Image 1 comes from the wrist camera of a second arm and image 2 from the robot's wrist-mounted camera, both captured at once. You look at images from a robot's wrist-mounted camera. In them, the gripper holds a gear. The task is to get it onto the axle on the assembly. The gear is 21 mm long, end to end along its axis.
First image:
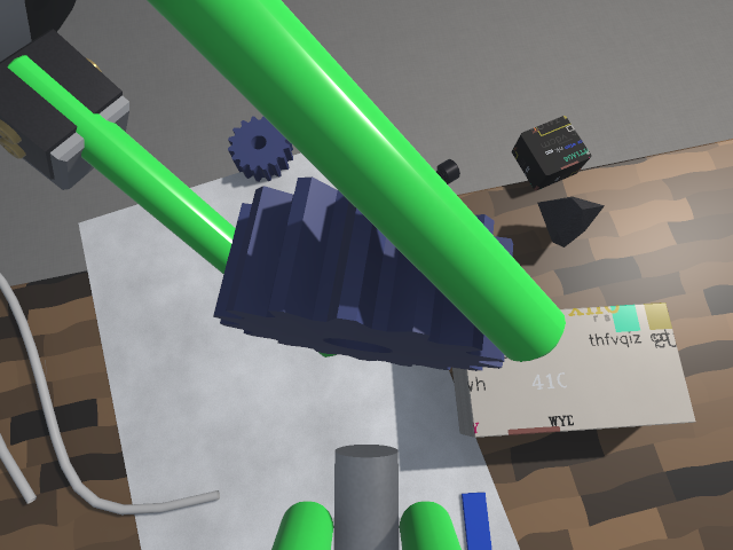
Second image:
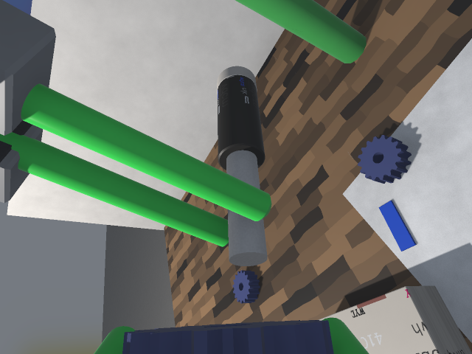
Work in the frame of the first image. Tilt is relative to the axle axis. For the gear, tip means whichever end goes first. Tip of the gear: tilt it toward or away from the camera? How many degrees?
Away, 6°

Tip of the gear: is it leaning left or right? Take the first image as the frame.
Left.

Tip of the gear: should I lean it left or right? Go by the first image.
Right.

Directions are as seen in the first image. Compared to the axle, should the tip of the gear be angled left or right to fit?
Right.

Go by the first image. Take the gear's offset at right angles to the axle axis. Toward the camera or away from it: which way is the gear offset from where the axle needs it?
Toward

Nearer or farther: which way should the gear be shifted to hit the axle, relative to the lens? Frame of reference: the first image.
Farther

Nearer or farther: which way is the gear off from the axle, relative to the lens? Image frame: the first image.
Nearer

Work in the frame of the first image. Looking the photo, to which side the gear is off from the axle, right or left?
Left

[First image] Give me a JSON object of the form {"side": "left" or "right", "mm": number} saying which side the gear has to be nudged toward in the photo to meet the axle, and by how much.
{"side": "right", "mm": 2}

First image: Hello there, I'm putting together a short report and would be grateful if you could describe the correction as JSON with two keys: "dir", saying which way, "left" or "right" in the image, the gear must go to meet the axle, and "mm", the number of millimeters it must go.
{"dir": "right", "mm": 2}
